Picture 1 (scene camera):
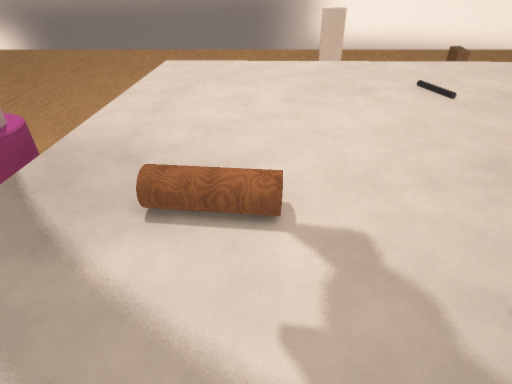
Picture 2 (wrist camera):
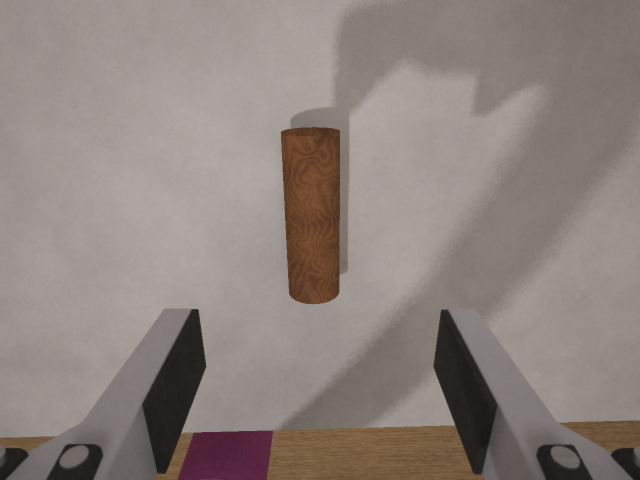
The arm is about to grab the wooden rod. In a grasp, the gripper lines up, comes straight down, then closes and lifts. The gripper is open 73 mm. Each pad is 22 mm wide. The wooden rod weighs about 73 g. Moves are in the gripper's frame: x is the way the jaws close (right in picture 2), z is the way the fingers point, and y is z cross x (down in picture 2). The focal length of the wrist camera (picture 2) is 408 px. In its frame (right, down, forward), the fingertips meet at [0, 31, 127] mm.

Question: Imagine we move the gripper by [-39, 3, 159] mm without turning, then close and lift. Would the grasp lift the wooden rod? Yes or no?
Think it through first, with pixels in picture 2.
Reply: Open fingertips: [207, 197] and [316, 197]
Their height above the table: 14 mm
Way in: a finger hits the wooden rod at [316, 203].
Answer: No
